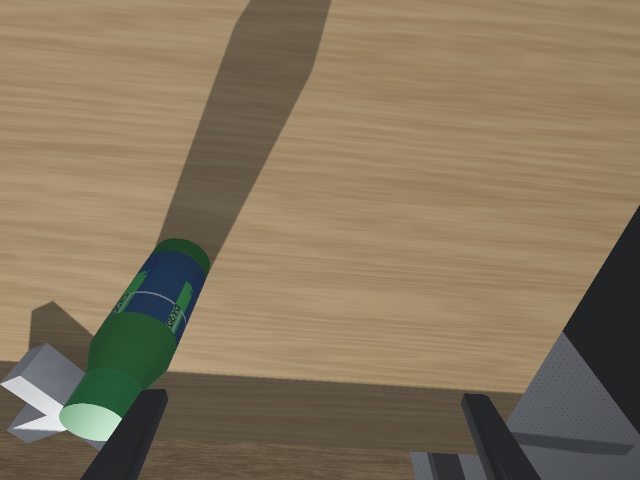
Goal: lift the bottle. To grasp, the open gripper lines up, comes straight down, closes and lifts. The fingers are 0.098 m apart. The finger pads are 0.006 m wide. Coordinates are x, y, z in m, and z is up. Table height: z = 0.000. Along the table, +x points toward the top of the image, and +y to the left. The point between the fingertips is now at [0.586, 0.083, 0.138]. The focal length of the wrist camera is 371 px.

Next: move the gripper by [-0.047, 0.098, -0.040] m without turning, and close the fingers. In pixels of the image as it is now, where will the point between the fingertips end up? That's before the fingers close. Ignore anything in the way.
[117, 383]

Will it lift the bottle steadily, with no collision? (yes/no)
yes
